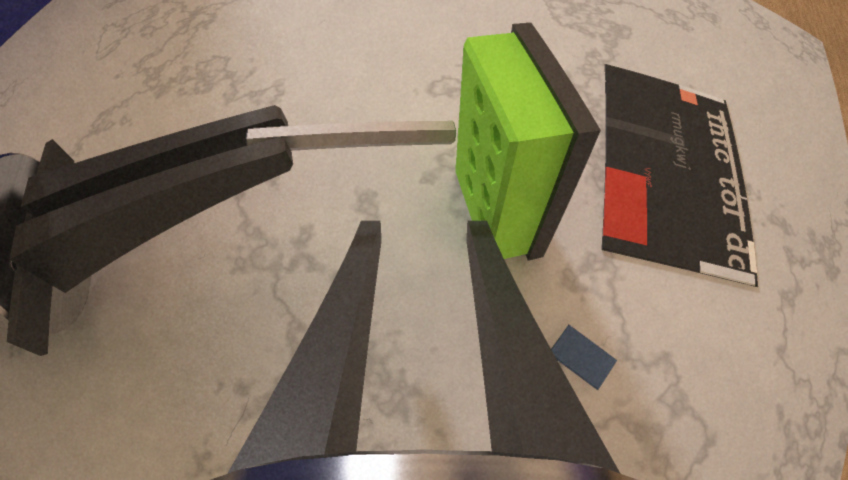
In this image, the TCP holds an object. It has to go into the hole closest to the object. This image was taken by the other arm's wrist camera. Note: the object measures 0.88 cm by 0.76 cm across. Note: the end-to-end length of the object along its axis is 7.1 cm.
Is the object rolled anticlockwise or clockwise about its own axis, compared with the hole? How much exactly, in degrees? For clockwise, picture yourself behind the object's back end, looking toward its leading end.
0.0°
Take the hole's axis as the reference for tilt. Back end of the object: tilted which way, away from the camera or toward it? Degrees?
Toward the camera, 3.8°
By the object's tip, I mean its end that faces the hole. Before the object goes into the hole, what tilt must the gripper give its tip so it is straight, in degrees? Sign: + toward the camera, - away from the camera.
+3.8°
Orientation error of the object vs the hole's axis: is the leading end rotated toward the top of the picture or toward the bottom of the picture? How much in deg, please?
9.1° down
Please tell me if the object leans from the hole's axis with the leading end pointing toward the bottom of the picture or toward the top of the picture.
down
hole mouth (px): (475, 132)
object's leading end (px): (453, 132)
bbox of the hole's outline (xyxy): [471, 119, 478, 143]
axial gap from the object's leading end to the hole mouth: 8 mm
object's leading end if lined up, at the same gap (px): (453, 135)
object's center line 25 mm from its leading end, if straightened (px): (383, 145)
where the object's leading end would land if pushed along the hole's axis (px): (475, 128)
